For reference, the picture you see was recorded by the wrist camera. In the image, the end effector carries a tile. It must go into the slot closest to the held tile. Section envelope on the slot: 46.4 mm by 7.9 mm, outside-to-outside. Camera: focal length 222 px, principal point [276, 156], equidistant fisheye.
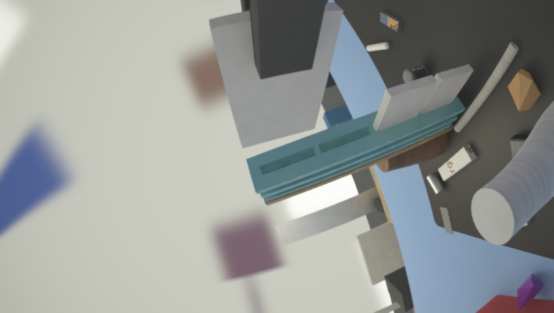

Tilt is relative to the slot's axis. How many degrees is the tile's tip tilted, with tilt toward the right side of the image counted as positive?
-11°
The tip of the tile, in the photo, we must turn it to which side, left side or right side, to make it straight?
right
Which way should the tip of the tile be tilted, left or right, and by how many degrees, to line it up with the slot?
Right, 11 degrees
